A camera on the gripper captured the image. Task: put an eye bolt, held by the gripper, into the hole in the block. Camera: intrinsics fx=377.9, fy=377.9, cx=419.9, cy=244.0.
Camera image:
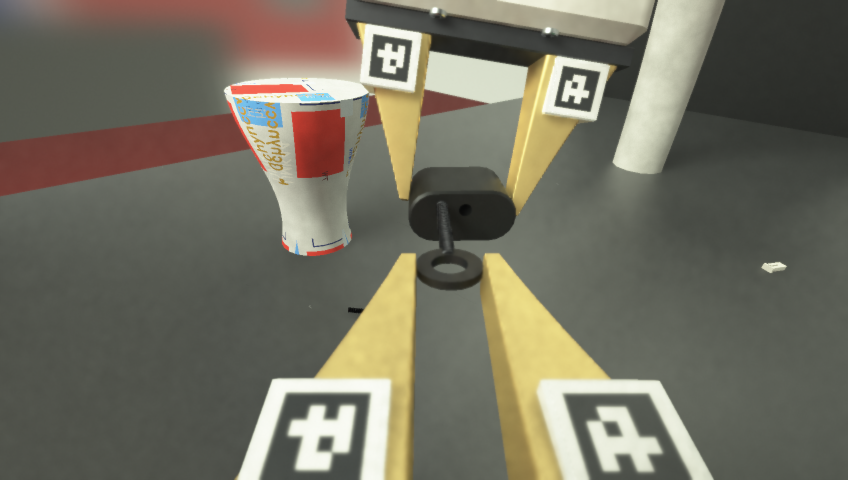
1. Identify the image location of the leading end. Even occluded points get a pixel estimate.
(441, 206)
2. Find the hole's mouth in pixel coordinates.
(465, 210)
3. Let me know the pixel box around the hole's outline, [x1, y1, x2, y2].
[458, 204, 472, 216]
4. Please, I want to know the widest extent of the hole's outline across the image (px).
13
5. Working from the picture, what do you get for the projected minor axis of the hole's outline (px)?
12
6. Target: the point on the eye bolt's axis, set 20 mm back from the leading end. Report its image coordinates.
(445, 232)
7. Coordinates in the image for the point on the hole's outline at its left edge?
(458, 211)
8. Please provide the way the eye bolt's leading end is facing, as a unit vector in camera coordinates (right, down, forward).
[0.01, -0.45, 0.89]
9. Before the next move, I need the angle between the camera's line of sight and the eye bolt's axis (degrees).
21.4
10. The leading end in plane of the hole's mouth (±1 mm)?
Yes
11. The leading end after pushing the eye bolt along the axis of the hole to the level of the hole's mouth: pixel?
(441, 206)
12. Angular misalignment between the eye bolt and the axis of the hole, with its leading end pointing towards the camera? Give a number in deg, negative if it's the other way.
-1.9
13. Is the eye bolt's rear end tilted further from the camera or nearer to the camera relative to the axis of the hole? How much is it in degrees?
1.9° nearer
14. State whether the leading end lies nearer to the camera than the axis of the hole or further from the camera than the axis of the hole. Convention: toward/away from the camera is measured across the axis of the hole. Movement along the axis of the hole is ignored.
Nearer
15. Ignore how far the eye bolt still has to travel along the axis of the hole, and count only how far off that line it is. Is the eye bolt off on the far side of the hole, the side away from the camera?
No
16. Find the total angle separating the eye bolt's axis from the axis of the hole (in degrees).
2.0
